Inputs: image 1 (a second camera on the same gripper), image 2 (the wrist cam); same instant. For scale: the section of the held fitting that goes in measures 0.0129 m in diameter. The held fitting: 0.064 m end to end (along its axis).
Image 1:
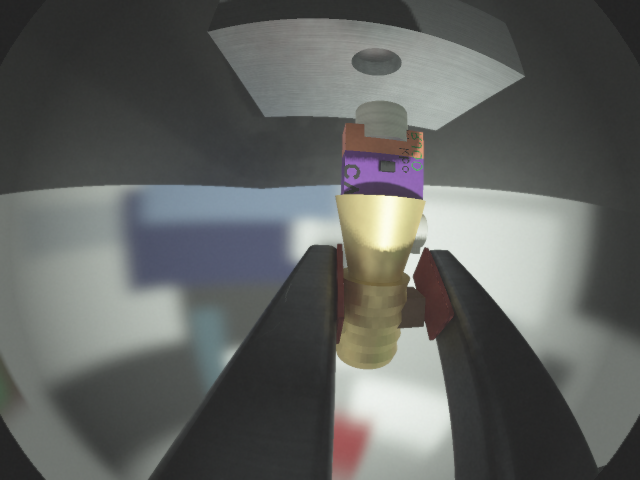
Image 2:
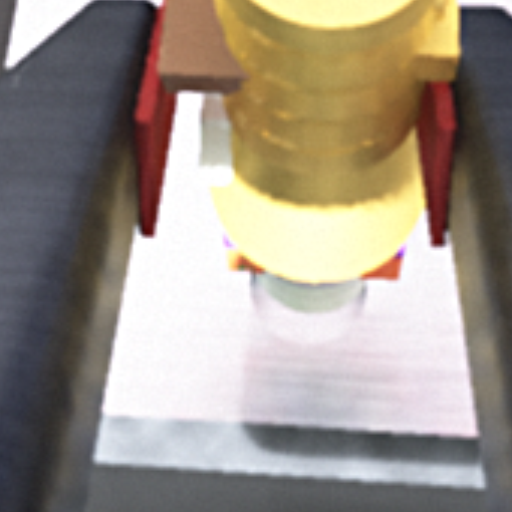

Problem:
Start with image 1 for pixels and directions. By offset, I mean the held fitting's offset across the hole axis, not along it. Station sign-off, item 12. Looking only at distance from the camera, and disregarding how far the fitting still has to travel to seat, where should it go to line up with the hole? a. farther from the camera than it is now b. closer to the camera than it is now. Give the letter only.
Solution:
a
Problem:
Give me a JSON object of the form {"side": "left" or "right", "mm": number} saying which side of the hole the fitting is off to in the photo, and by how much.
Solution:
{"side": "right", "mm": 0.7}
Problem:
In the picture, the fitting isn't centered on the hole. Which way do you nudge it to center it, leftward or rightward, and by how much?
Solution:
Leftward, 0.7 mm
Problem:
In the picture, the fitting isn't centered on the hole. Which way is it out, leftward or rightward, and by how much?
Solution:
Rightward, 0.7 mm
